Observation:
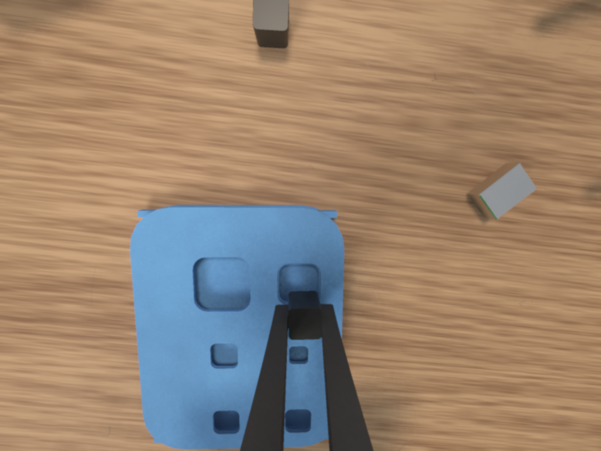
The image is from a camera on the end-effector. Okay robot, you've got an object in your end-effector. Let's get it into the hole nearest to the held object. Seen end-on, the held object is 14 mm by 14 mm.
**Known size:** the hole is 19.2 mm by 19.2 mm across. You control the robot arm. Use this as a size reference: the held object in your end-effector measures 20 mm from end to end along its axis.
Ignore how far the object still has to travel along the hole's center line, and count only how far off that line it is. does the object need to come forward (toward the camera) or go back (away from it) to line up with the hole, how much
forward, 9.2 mm

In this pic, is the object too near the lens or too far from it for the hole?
Too far

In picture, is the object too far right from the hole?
Yes

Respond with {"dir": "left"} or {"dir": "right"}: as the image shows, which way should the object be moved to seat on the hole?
{"dir": "left"}

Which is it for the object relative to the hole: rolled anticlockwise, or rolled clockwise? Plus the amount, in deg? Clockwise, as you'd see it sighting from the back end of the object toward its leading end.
1° anticlockwise

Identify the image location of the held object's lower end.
(303, 305)

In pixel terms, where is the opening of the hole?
(299, 284)

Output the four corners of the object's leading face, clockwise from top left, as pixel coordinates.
(288, 291), (318, 290), (318, 318), (288, 319)

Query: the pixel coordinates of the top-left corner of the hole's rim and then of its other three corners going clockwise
(278, 265), (319, 265), (318, 303), (279, 303)

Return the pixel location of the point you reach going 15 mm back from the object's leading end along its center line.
(304, 318)

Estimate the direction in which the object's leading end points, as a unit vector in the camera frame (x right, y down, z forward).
[-0.03, -0.16, 0.99]

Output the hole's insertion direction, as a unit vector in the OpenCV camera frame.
[-0.03, -0.17, 0.99]

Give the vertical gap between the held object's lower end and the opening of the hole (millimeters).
3.1

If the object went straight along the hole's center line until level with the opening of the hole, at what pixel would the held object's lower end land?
(303, 302)
